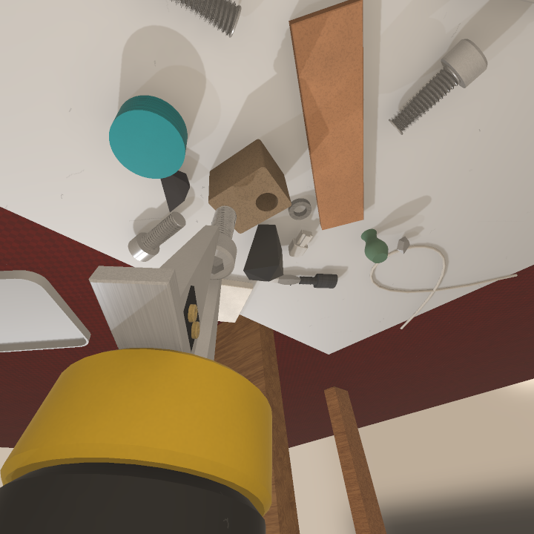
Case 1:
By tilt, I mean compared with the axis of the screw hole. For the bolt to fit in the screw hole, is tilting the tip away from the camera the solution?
No
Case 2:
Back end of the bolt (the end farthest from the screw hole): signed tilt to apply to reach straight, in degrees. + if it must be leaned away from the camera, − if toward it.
12°
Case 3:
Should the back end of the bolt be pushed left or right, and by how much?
Right, 7°
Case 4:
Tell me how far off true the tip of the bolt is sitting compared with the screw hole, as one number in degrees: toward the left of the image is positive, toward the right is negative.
-7°
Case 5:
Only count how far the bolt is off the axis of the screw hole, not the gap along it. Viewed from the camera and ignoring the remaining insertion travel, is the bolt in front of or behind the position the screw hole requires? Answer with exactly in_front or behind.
in_front
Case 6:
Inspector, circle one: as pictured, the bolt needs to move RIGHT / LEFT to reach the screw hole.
Right
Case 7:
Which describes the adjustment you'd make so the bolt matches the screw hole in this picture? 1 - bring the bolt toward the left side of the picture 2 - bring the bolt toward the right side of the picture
2
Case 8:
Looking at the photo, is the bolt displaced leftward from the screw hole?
Yes
